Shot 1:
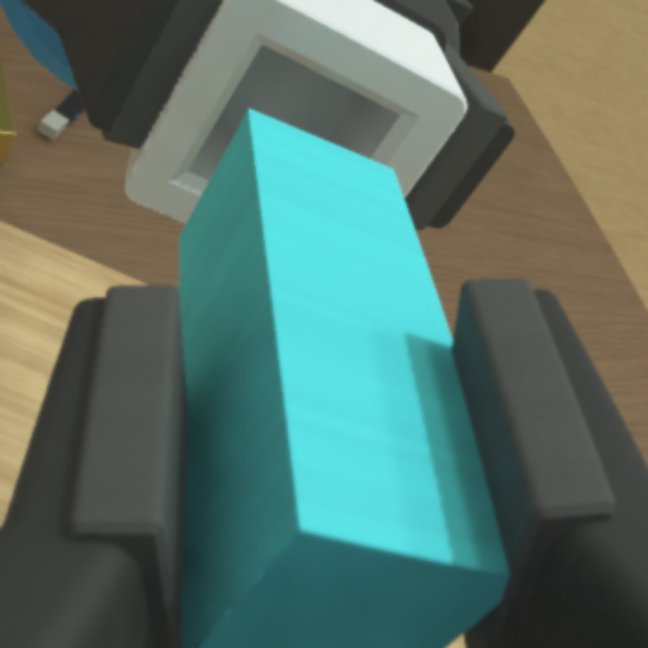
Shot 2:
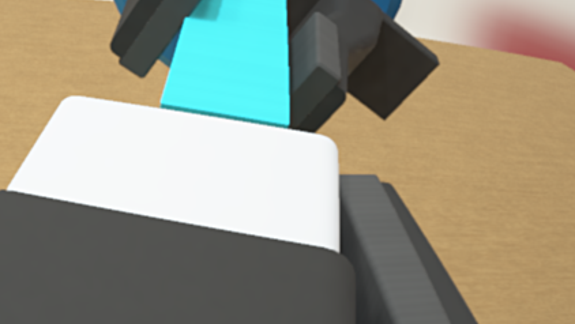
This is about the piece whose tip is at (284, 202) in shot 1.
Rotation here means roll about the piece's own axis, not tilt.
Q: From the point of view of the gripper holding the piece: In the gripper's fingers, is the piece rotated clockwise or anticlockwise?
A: Clockwise
